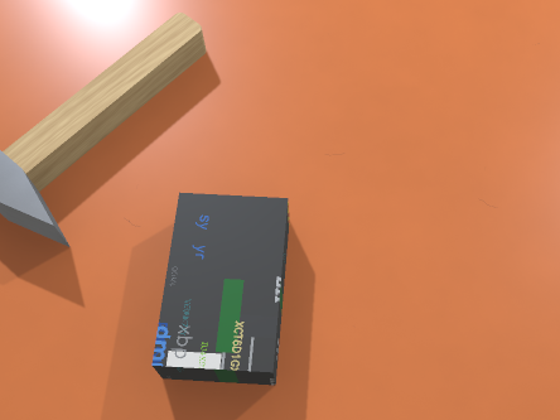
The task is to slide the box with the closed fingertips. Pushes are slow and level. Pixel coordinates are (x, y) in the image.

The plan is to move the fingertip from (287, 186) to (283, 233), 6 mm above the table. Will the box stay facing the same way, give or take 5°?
No
